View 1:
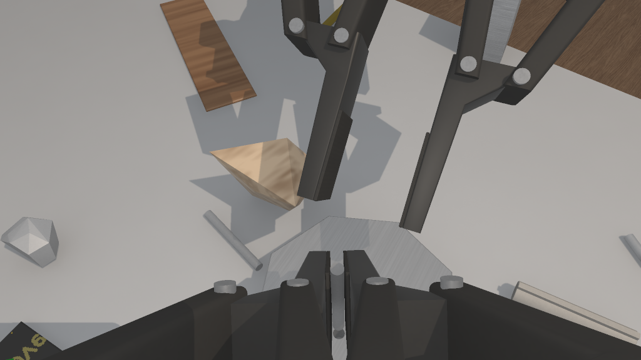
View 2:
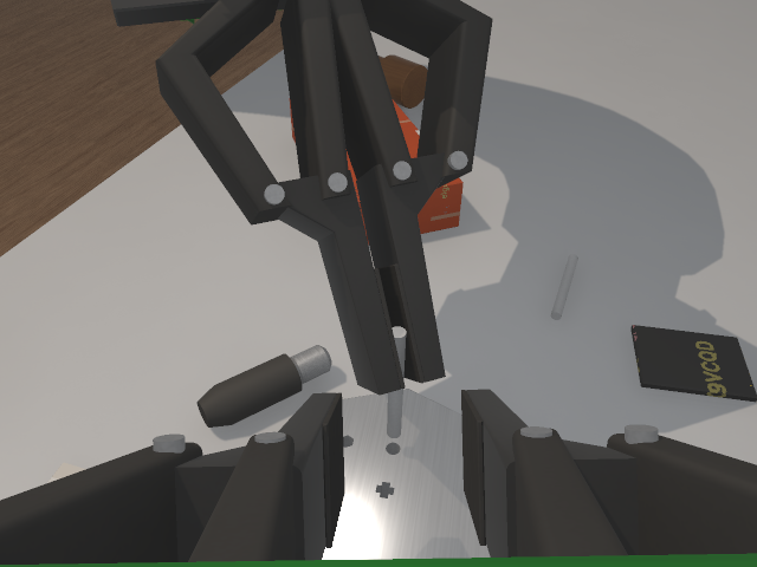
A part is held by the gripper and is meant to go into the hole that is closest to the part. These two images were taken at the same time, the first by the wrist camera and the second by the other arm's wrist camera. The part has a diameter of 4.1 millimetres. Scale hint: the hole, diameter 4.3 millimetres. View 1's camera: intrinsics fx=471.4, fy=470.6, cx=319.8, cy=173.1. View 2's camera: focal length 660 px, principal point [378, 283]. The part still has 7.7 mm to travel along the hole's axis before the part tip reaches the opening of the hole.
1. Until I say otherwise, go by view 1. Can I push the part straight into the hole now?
Yes. It's lined up and straight, so guide it straight in.
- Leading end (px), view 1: [338, 324]
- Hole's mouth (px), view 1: [338, 333]
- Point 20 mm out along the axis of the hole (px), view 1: [338, 310]
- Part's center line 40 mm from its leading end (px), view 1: [337, 269]
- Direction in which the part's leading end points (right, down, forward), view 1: [0.04, 0.64, 0.77]
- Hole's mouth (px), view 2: [393, 448]
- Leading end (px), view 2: [393, 432]
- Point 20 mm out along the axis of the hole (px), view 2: [394, 405]
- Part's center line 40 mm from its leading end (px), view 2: [397, 333]
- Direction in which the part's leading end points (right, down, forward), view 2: [-0.01, 0.76, 0.65]
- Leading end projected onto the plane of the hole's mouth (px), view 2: [393, 448]
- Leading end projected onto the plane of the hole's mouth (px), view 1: [338, 333]
